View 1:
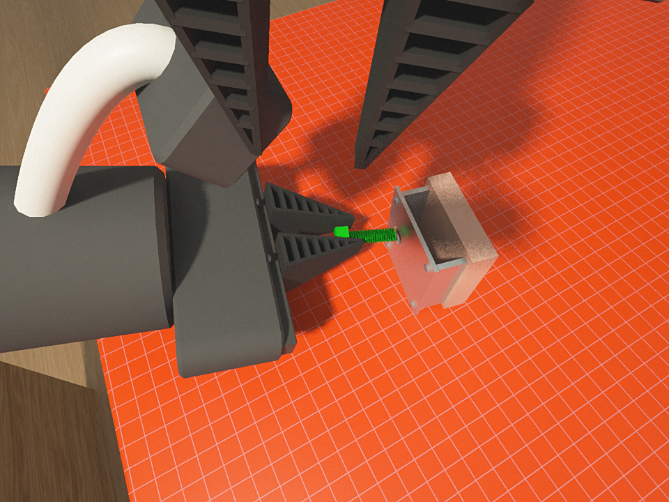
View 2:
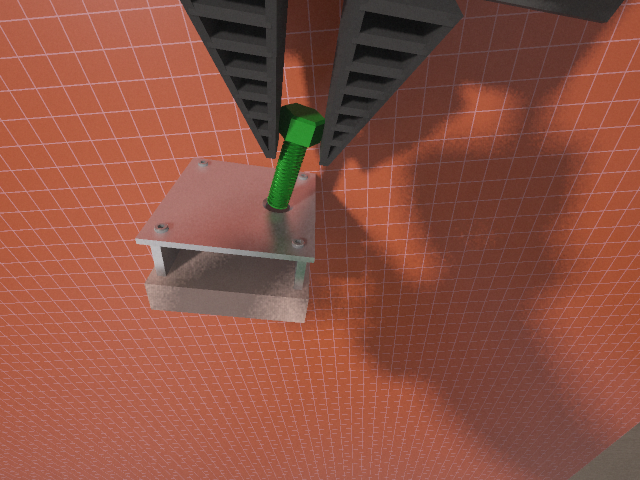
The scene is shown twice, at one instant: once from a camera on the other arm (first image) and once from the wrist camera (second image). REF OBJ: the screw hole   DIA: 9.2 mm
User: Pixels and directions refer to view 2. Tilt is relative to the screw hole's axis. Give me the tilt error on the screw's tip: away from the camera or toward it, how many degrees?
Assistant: Away from the camera, 3°
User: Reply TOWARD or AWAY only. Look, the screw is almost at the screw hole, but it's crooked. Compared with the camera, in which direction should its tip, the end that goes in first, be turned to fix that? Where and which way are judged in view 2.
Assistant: TOWARD
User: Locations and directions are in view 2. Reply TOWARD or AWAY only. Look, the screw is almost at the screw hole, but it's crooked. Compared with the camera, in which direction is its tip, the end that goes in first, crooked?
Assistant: AWAY
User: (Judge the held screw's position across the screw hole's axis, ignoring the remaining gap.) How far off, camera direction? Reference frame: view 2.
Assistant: 3 mm too close to the camera.
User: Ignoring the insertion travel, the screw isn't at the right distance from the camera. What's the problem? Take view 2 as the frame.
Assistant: It's too close to the camera.
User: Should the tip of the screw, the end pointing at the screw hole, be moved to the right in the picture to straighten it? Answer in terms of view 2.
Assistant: Yes
